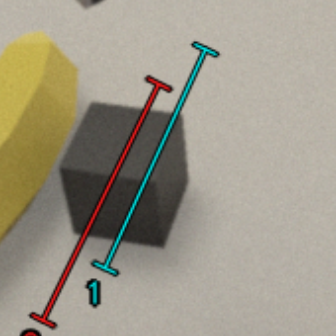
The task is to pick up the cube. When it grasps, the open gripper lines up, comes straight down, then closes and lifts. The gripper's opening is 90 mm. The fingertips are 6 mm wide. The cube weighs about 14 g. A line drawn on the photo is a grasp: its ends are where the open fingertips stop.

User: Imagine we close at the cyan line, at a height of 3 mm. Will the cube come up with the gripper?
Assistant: Yes
